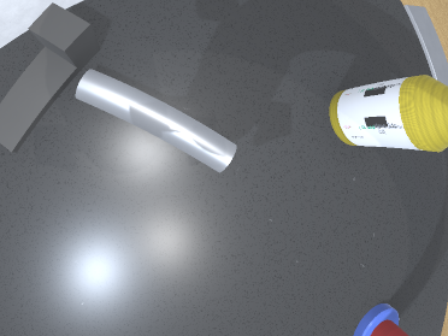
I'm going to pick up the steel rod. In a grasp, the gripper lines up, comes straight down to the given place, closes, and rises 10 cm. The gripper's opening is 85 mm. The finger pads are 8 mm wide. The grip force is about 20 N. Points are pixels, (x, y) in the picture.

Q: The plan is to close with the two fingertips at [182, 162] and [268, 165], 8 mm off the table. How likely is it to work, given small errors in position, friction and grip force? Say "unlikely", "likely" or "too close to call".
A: unlikely
